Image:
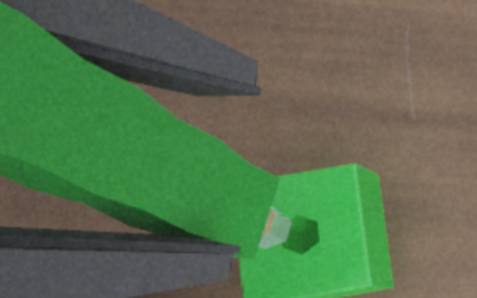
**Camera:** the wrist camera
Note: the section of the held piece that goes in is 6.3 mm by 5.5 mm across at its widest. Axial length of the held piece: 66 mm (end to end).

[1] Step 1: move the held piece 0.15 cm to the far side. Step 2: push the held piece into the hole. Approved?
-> No. That move goes the wrong way. Swing the held piece's rear end 10° toward the bottom of the picture and 5° to the near side, pivoting on its leading end. Roll it 16° counterclockwise, as seen from its rear end. Shift the held piece 0.15 cm to the near side. Then push it straight in.
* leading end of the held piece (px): (271, 229)
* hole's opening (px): (300, 234)
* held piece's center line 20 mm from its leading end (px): (177, 182)
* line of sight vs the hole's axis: 28°
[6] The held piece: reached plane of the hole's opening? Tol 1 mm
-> no
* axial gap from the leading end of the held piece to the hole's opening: 0.53 cm
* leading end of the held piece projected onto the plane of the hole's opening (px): (290, 233)
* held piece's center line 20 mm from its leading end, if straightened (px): (179, 211)
